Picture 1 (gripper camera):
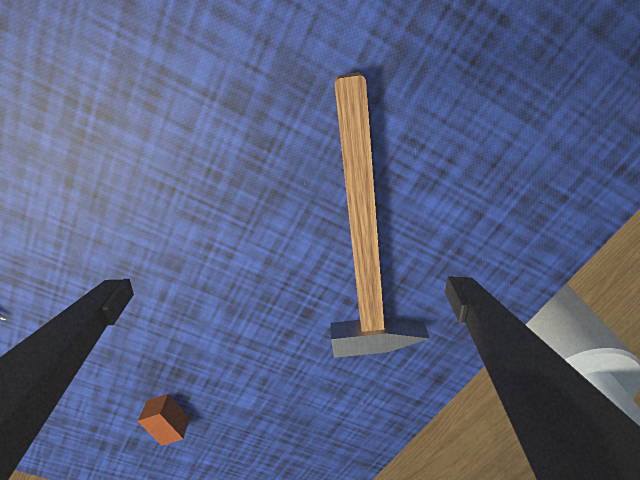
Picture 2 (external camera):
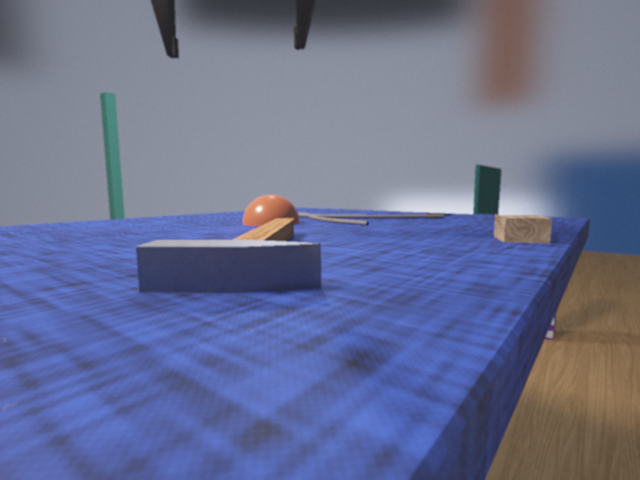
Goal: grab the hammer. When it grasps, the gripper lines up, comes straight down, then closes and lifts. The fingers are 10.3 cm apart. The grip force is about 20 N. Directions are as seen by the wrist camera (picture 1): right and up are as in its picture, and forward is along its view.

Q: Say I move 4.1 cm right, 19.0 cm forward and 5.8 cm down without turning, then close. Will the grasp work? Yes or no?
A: No

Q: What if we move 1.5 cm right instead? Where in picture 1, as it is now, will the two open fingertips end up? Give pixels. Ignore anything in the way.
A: (179, 286) and (492, 283)
